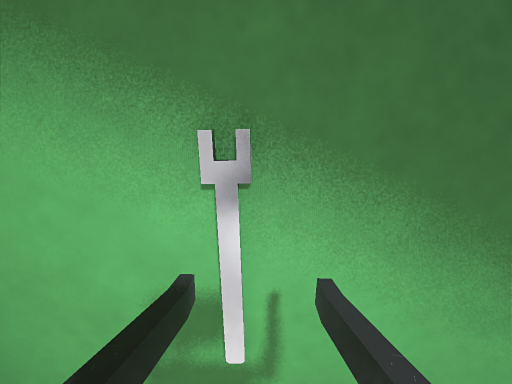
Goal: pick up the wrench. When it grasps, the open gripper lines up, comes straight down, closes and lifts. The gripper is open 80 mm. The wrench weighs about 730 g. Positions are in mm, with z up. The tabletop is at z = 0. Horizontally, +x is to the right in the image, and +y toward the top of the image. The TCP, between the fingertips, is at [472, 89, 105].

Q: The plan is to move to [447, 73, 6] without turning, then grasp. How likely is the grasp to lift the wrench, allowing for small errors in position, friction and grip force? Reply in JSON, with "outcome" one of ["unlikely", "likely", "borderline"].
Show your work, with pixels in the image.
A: Open fingertips: [197, 244] and [270, 246]
Their height above the table: 6 mm
Way in: clear.
The fingers overlap it by 7 mm from their tips.
Width at the pads: 22 mm
Once gripped, the pads press on it head-on.
Weight: about 730 g
Center of mass: [230, 246], 1 mm horizontally from the middle of where it's gripped
The pads can hold that.
Answer: {"outcome": "likely"}
